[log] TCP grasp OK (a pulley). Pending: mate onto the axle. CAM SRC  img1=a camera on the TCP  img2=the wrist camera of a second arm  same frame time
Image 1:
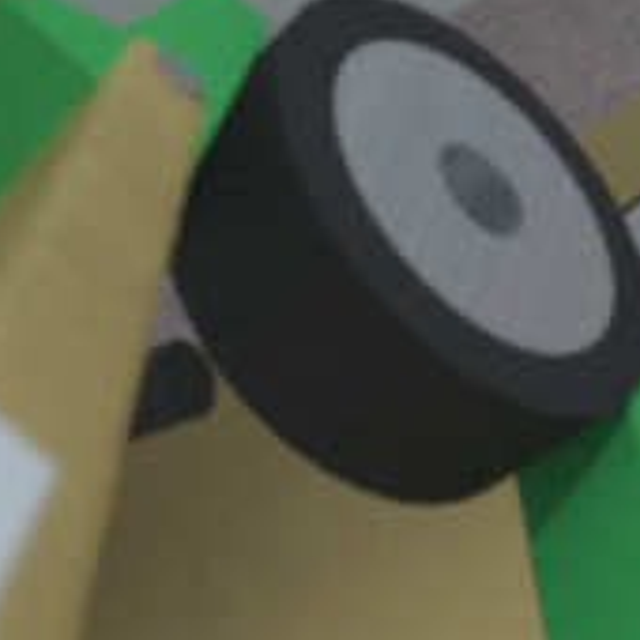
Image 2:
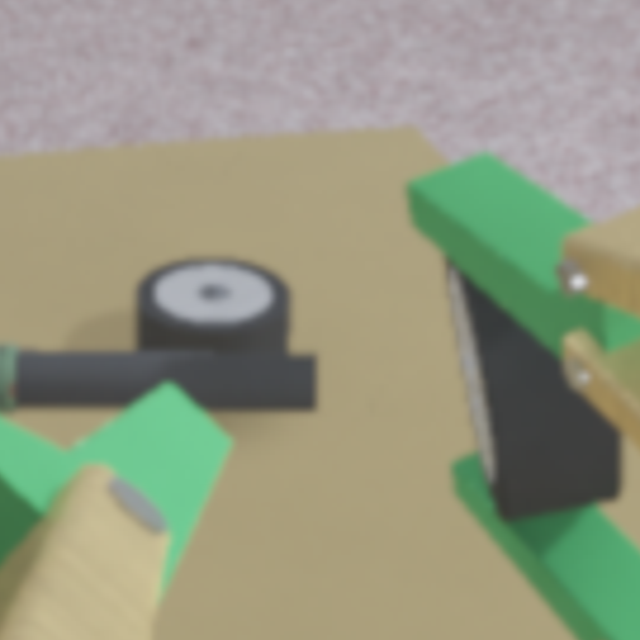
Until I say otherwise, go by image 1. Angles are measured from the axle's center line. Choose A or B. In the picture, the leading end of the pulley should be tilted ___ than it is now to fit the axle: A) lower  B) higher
B
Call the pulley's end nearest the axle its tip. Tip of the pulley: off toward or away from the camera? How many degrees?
Away, 5°
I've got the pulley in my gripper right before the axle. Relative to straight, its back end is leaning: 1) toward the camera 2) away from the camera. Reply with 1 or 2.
1
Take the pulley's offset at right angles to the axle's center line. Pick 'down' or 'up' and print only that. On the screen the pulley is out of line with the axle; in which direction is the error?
up
